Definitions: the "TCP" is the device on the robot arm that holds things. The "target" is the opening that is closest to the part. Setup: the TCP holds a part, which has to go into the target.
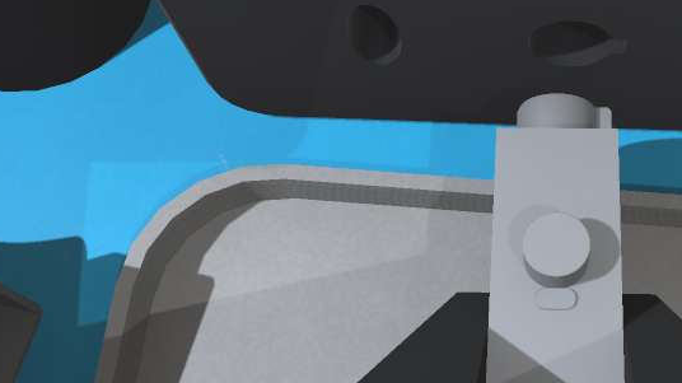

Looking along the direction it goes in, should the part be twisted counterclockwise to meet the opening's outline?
No.
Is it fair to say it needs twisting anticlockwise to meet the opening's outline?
No
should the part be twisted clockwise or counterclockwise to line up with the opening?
clockwise
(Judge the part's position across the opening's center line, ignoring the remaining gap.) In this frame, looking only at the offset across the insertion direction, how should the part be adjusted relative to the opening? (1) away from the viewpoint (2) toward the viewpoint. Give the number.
2
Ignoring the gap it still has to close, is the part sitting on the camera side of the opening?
No
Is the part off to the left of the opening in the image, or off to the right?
It's off to the left.
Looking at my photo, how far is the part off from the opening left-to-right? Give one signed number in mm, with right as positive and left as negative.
-2 mm
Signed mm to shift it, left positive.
-2 mm
